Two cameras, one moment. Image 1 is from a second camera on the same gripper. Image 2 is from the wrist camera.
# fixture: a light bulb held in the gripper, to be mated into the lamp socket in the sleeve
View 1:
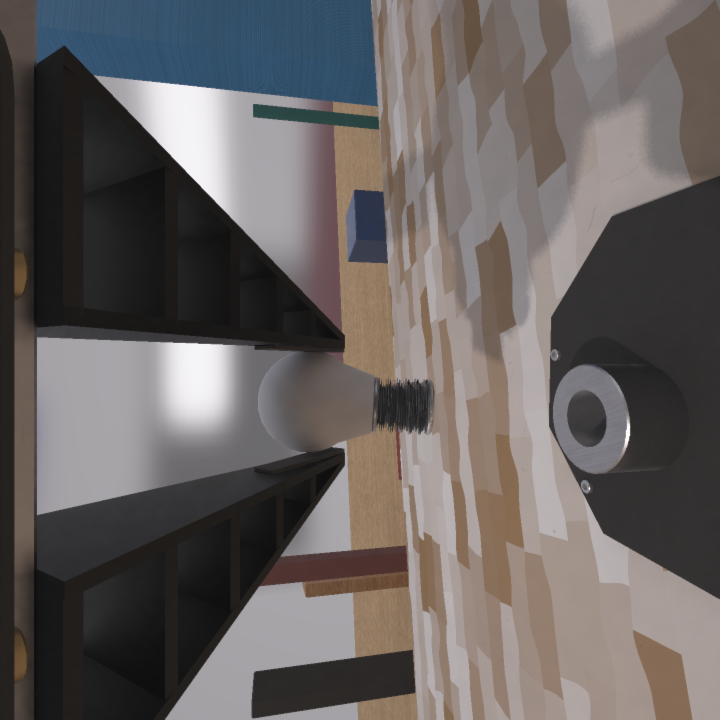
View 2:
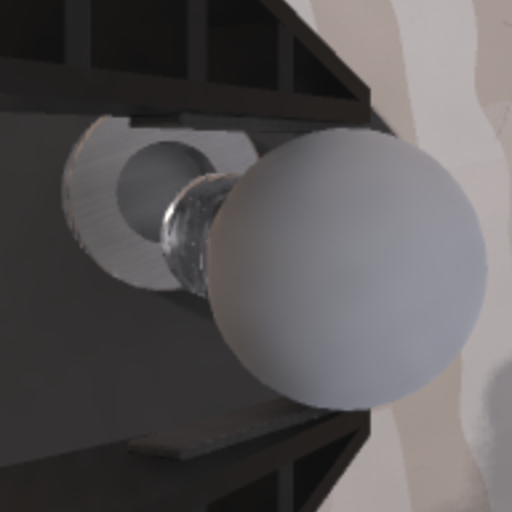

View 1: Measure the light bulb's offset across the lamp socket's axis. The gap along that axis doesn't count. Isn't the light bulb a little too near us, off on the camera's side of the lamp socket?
Yes
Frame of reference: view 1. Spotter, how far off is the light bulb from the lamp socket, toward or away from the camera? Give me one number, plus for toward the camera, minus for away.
+0.6 mm
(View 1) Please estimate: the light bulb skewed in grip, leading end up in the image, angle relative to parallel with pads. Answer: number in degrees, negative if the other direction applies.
-3
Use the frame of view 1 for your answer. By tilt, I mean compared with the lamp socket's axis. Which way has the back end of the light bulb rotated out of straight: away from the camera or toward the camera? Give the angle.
Away from the camera, 12°
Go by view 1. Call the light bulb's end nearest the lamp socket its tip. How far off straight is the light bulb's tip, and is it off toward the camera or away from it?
12°, toward the camera
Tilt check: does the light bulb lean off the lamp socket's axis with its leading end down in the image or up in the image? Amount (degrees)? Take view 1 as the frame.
5° down
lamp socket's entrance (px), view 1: [585, 418]
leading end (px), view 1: [430, 407]
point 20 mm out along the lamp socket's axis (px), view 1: [515, 420]
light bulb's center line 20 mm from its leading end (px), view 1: [348, 403]
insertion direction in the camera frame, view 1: [0.98, -0.01, 0.20]
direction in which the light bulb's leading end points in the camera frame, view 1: [1.00, 0.05, -0.03]
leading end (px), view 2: [218, 234]
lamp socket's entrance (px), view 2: [169, 192]
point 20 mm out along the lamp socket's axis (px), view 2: [189, 194]
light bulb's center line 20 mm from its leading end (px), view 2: [299, 255]
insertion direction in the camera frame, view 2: [-0.32, 0.01, 0.95]
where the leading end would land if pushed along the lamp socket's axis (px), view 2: [168, 220]
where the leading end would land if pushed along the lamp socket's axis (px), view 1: [586, 403]
